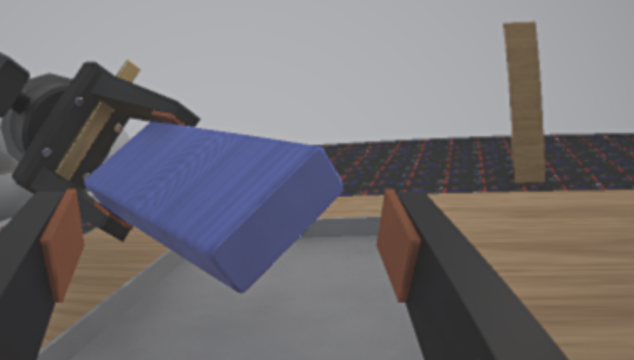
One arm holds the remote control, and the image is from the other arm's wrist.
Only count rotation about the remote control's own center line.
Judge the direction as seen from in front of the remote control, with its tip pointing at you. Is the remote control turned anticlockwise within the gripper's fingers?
No

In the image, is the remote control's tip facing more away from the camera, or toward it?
Toward
